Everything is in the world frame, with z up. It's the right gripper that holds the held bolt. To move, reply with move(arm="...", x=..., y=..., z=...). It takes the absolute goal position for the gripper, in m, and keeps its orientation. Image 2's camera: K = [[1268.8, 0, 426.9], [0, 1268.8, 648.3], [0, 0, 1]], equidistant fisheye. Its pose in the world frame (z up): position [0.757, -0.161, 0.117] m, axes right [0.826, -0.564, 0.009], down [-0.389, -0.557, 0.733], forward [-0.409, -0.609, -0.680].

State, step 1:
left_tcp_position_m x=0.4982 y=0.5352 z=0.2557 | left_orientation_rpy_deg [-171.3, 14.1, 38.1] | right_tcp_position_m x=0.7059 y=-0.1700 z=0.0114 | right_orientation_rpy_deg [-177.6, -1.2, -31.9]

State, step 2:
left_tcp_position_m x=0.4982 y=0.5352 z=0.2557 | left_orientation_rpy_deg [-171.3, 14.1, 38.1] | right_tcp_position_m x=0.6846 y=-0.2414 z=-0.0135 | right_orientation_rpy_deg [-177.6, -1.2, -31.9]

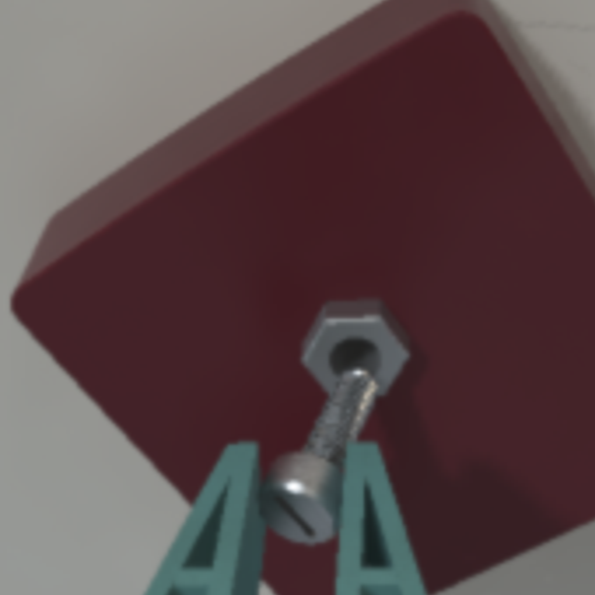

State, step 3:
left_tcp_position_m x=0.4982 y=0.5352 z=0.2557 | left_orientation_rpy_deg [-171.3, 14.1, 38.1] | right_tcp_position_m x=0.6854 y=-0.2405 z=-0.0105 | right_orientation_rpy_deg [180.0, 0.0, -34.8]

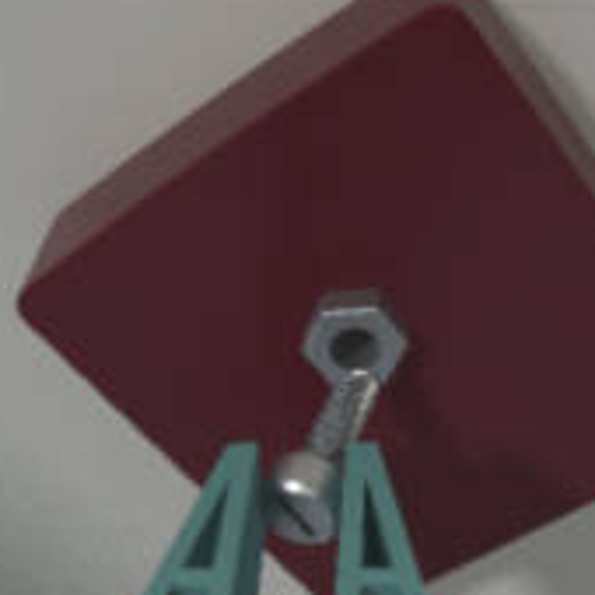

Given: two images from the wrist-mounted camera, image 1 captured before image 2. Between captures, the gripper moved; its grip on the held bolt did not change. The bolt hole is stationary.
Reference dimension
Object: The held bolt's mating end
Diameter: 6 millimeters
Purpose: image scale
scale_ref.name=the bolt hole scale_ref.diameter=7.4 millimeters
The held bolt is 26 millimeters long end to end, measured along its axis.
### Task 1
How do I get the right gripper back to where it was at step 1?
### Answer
move(arm="right", x=0.7059, y=-0.1700, z=0.0114)

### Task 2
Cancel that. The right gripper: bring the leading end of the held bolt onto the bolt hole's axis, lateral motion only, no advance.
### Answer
move(arm="right", x=0.6868, y=-0.2374, z=-0.0105)

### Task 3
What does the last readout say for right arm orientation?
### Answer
[180.0, 0.0, -34.8]
